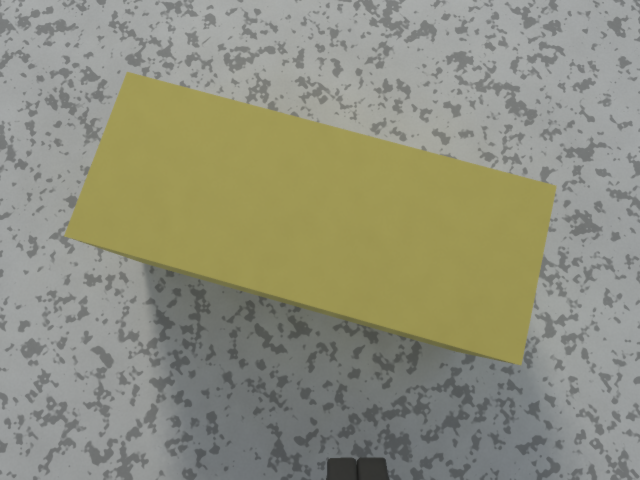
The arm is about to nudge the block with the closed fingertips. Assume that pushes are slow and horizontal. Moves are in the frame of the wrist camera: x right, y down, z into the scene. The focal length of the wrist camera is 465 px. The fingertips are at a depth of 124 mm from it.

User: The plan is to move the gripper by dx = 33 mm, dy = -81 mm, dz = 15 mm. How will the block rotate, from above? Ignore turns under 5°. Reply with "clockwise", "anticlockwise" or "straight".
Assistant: anticlockwise

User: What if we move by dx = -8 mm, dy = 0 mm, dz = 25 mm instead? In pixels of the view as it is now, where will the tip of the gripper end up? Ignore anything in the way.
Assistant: [325, 429]

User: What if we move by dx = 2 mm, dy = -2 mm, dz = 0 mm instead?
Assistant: [364, 460]

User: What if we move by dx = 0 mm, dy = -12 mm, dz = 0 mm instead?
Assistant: [356, 423]
